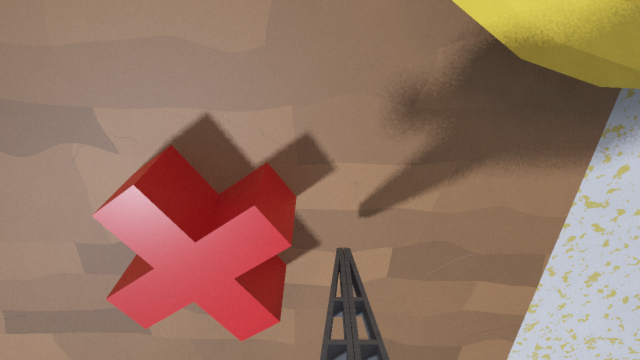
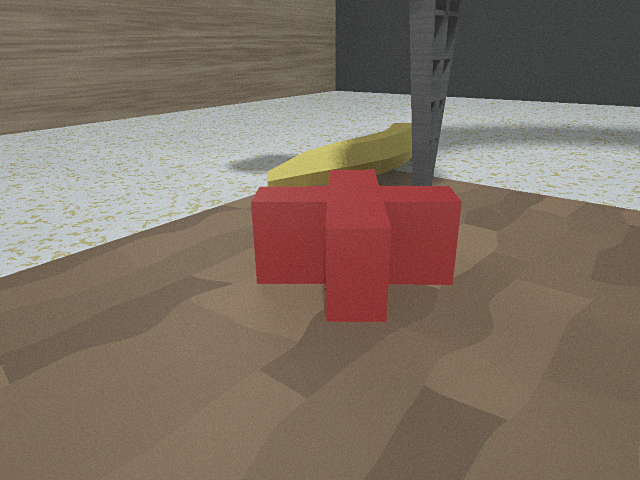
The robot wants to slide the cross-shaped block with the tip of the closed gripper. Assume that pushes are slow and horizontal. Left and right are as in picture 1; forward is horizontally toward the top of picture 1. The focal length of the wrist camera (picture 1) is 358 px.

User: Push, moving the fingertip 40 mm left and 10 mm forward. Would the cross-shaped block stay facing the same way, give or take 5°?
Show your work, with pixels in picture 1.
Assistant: The push goes from [343, 254] to [243, 235].
In picture 1, it goes mostly left.
The center of mass is at [207, 244]. Projected to the push's height, it's at [204, 250].
The push's line passes above the center of mass.
Pushing left, above the center of mass, turns it counterclockwise.
Answer: No.
